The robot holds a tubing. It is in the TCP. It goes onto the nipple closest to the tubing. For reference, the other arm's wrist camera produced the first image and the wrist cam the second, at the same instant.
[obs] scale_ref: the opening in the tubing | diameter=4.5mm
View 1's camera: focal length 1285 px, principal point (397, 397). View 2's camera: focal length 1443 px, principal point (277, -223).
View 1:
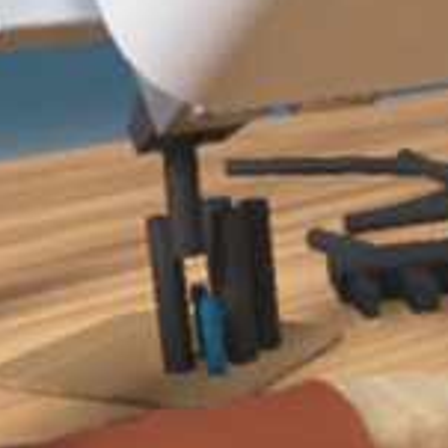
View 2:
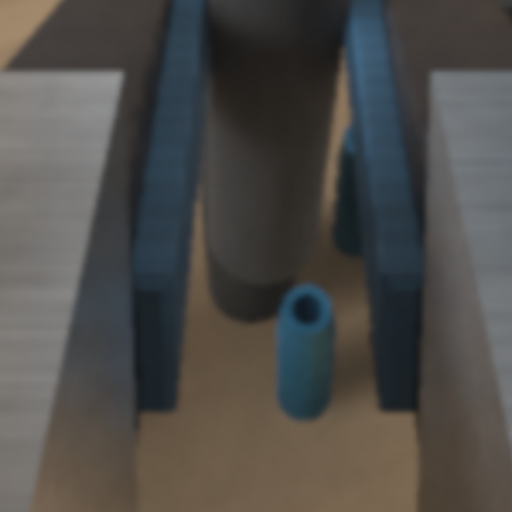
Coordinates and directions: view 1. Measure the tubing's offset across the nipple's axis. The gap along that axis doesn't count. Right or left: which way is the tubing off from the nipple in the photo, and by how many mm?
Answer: Left, 3 mm

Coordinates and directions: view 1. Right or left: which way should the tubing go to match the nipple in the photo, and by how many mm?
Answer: Right, 3 mm

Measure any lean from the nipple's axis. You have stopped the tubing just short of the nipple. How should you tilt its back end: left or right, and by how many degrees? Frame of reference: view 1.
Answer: Left, 2°
